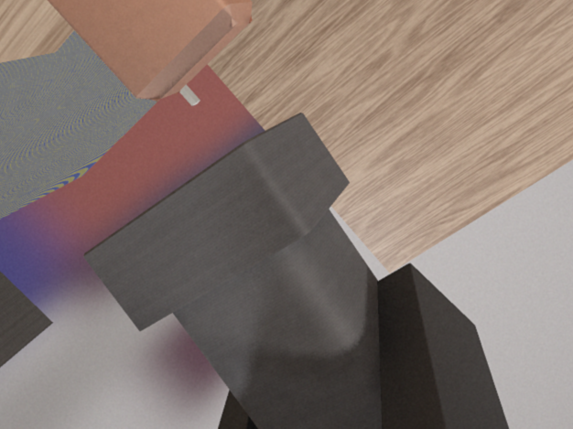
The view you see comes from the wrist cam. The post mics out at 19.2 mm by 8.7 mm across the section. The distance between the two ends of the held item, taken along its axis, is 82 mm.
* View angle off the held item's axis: 87°
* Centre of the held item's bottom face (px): [198, 179]
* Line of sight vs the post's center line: 79°
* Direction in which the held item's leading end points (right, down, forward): [-0.55, -0.83, -0.10]
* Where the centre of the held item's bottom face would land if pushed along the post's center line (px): [139, 115]
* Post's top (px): [204, 61]
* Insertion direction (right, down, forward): [-0.64, -0.76, -0.15]

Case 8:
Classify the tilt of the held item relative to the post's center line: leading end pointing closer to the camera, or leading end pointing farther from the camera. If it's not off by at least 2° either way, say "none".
none
